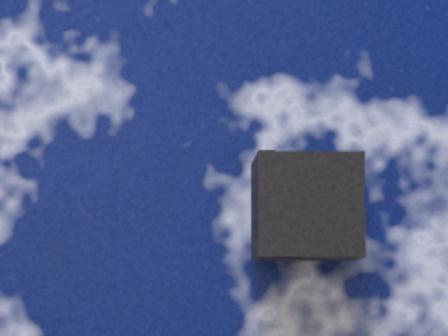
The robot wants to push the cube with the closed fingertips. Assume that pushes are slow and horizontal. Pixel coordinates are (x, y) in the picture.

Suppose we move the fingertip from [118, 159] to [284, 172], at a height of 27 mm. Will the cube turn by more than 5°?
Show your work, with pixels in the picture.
In the picture, it goes mostly right.
The center of mass is at [305, 208]. Projected to the push's height, it's at [309, 205].
The push's line passes above the center of mass.
Pushing right, above the center of mass, turns it clockwise.
Answer: Yes.
